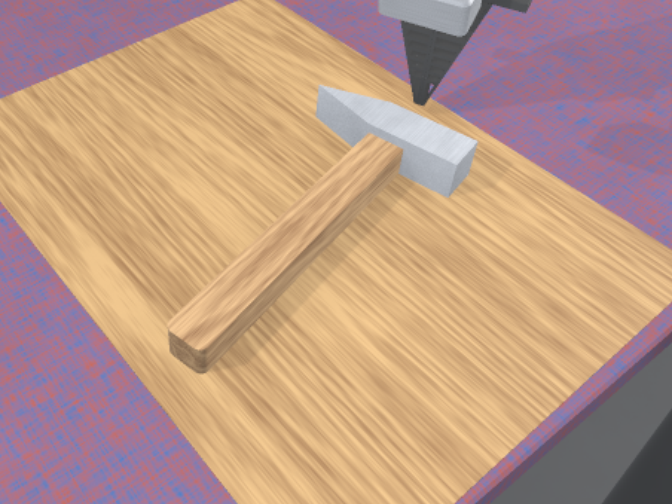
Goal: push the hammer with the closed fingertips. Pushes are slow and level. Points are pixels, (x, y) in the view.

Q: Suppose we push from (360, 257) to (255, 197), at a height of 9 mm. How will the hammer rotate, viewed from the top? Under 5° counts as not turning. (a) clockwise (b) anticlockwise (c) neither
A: a
